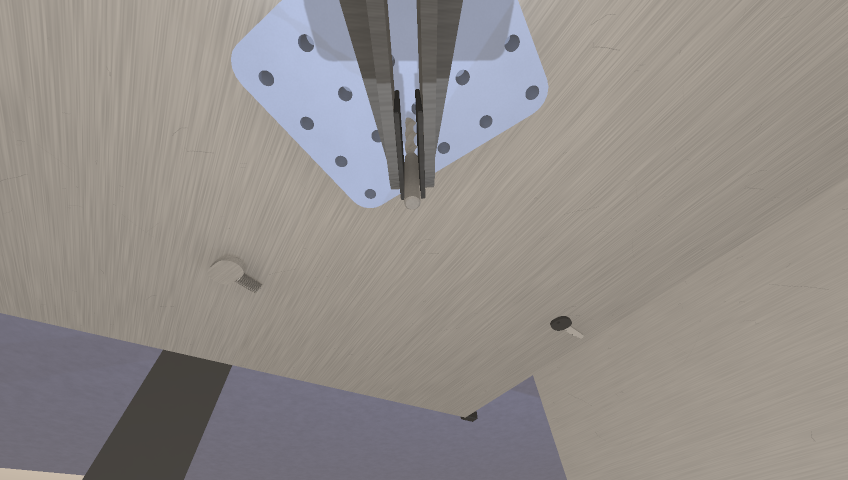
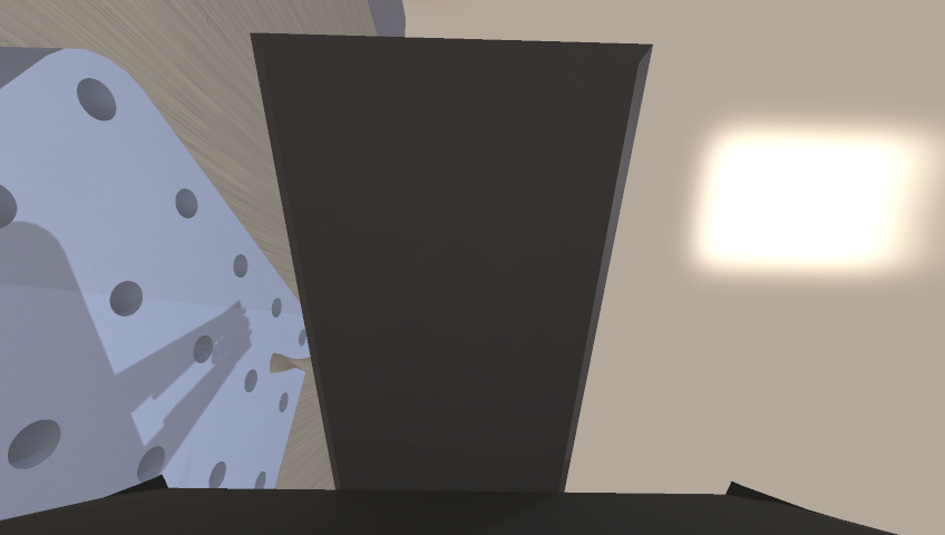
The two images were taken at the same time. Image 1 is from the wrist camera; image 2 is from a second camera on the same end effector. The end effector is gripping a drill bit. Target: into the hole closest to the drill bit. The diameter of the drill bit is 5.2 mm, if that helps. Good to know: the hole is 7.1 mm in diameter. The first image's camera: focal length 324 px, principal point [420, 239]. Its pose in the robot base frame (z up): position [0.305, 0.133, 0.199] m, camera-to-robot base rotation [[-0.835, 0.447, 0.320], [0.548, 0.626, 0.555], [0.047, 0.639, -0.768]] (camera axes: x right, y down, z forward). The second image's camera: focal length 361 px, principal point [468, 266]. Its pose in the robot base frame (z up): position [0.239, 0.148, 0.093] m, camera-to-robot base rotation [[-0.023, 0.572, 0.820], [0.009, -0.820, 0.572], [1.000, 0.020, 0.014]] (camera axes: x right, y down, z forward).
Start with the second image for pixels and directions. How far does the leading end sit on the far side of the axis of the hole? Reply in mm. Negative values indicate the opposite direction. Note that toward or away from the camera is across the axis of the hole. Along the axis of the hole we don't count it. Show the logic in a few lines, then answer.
The second image: leading end at [272, 362], hole at [203, 349]
The first image: leading end at [410, 121], hole at [418, 108]
Let g be the gap along the axis, d the offset away from the second image's camera, and s the offset downward in the second image
s ≈ 3.2 mm
In the second image it looks 15.4 mm out along the axis: 0.82 g + 0.57 d - 0.01 s = 15.4
In the first image it looks -4.3 mm across the axis (right is positive): -0.69 d - 0.72 s = -4.3
Solving: g = 16.8 mm, d = 2.9 mm
Answer: 2.9
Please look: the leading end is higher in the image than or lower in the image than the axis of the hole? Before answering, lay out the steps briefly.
Leading end at [272, 362], hole at [203, 349]
Gap along the axis ≈ 16.7 mm
Pushed straight in, it lands at [208, 361]
Its miss has a component of 12.8 px toward the bottom of the picture
Scale that way ≈ 4.0 px/mm
Offset = 12.8 / 4.0 = 3.2 mm
Answer: Lower
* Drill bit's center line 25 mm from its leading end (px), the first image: [411, 143]
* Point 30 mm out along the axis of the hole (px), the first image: [420, 130]
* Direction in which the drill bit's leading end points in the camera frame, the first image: [-0.03, -0.65, 0.76]
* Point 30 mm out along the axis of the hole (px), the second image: [319, 351]
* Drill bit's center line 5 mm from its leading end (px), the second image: [291, 363]
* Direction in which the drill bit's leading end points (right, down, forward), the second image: [-1.00, -0.03, -0.03]
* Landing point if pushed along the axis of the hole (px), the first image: [409, 109]
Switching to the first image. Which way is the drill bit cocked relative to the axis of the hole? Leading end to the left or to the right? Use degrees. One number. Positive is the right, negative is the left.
1
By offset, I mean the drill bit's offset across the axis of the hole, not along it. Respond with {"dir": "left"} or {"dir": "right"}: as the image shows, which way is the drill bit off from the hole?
{"dir": "left"}
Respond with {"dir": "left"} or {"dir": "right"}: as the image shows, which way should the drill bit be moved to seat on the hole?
{"dir": "right"}
